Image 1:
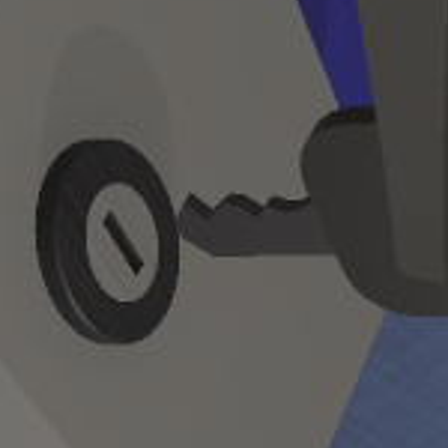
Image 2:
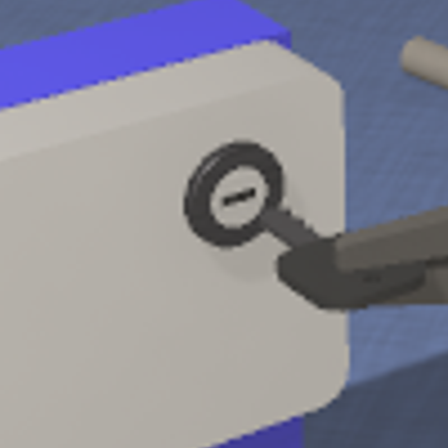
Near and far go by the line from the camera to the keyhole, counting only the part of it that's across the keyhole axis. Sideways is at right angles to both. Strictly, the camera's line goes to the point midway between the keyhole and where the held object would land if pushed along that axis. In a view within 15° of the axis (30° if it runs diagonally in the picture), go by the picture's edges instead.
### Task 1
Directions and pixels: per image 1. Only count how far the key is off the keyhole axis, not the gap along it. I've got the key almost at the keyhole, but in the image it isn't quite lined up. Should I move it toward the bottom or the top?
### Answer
bottom
